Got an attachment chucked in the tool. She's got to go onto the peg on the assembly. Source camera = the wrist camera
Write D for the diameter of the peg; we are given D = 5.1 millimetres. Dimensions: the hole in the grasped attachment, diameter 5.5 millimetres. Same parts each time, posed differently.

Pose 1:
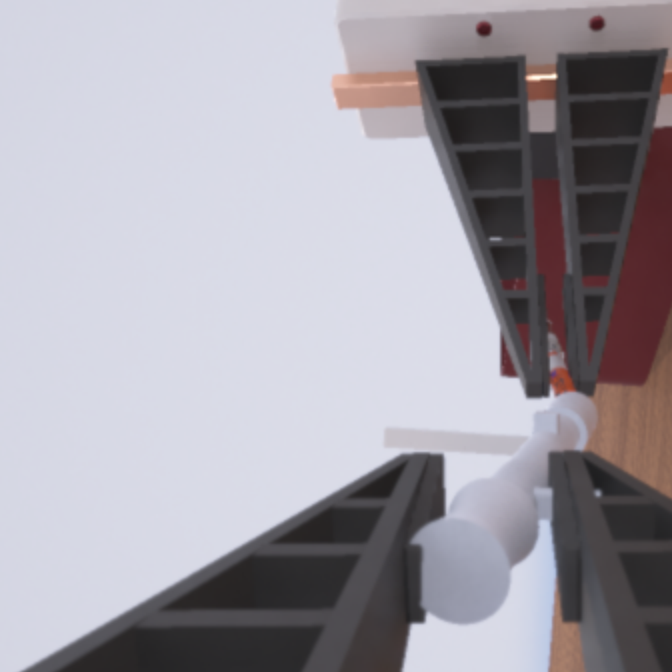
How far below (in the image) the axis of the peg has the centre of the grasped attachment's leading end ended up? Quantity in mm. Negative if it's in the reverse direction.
0.1
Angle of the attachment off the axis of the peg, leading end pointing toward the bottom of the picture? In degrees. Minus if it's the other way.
0
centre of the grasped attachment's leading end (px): [572, 416]
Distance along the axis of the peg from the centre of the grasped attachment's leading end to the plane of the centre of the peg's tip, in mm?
Can't tell exactly when looking along the axis: about 2 to 22 mm. A side view would help.

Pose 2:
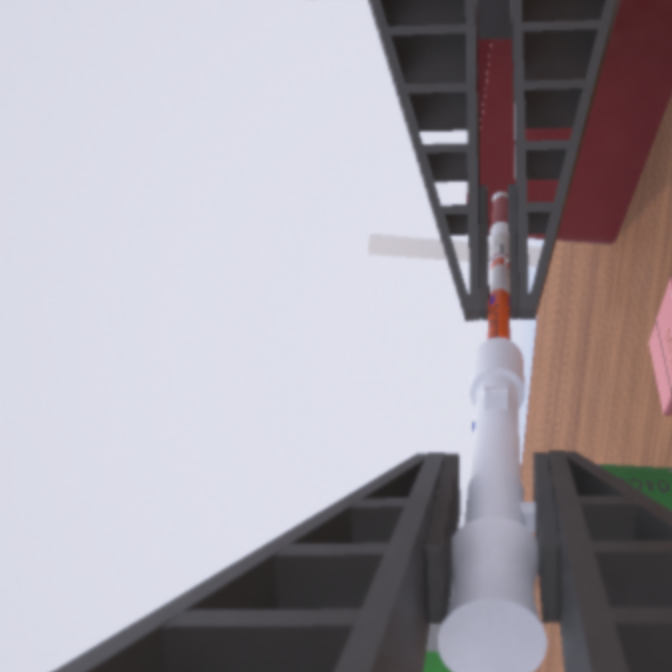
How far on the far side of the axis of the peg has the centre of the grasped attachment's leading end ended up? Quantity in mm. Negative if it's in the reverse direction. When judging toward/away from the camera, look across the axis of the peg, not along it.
0.0
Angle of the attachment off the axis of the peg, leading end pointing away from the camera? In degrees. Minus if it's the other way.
0
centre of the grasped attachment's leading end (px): [498, 360]
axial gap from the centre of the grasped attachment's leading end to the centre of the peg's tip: 8.5 mm

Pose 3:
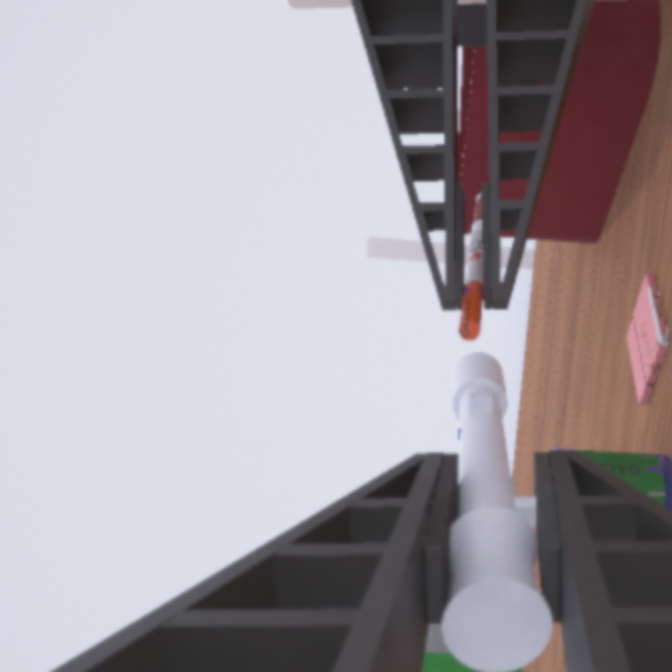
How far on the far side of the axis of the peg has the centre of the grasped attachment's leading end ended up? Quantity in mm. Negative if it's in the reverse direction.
0.8
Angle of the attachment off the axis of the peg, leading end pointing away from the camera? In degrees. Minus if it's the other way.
4
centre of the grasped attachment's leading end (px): [478, 375]
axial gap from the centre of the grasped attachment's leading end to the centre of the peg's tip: 23.5 mm

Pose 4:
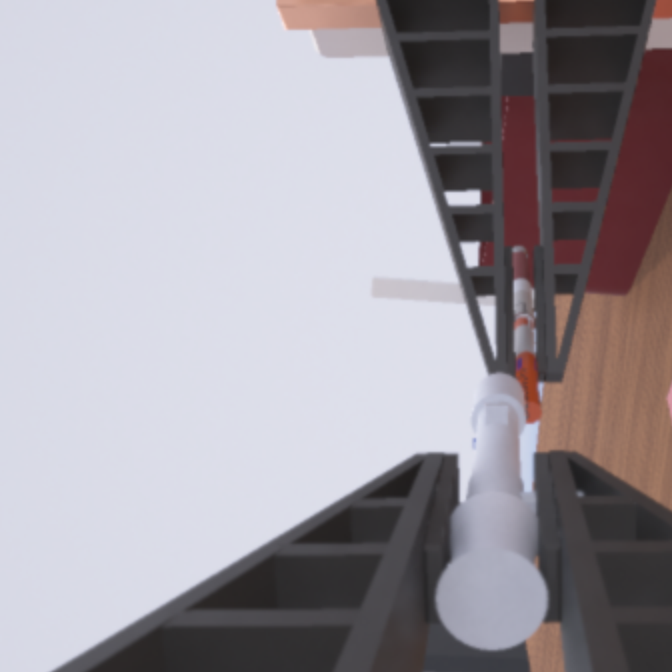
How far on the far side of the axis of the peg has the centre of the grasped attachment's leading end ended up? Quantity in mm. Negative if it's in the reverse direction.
-4.0
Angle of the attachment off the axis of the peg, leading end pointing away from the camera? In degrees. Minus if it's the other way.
7
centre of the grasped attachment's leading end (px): [499, 397]
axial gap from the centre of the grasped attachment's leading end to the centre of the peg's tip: 0.7 mm

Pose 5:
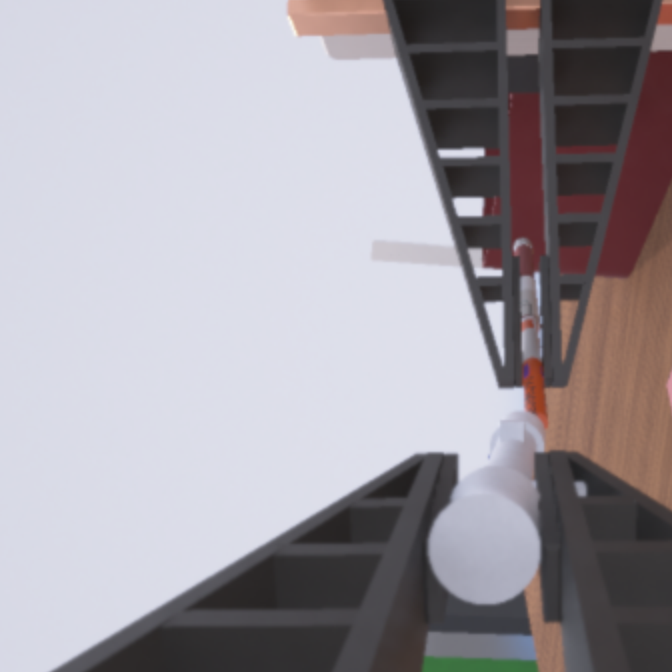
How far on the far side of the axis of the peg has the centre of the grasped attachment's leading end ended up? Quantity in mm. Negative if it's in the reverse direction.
-2.9
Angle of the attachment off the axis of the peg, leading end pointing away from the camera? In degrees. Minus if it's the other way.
19
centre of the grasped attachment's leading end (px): [520, 435]
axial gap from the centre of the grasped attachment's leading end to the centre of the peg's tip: 10.6 mm

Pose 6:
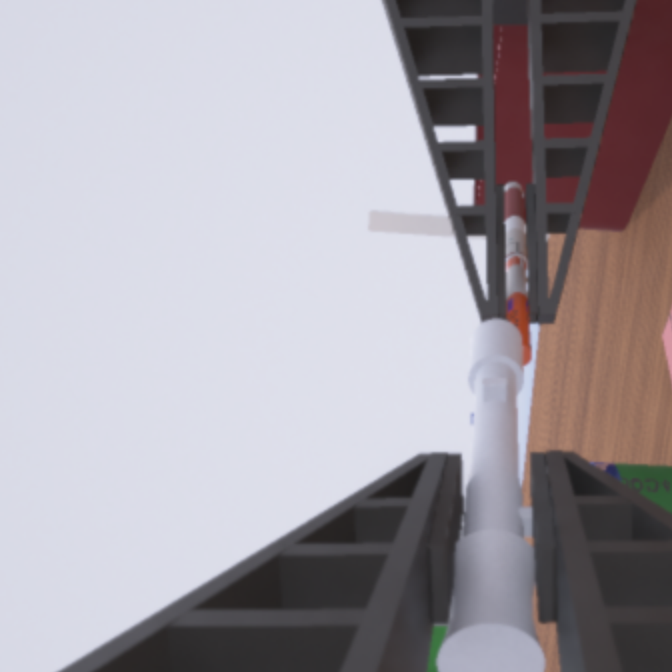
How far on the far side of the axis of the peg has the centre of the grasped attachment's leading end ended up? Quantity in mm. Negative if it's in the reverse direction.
-4.2
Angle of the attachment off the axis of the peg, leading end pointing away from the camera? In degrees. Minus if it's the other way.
-3
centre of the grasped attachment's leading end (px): [496, 341]
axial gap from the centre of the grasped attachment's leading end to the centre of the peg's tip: 2.4 mm

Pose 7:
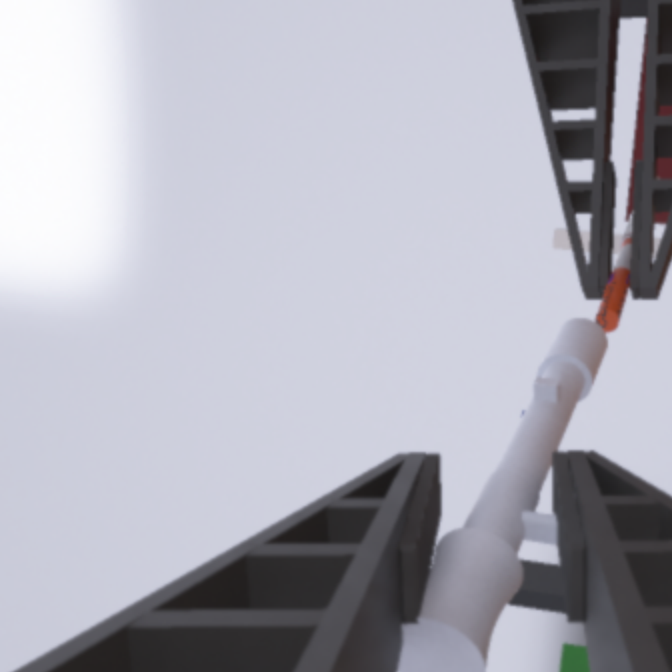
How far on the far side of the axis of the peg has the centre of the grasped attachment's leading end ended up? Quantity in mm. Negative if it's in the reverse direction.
1.2
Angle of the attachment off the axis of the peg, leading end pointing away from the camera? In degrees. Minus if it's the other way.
-6
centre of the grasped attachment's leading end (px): [582, 340]
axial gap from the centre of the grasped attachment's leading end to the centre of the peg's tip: 11.6 mm
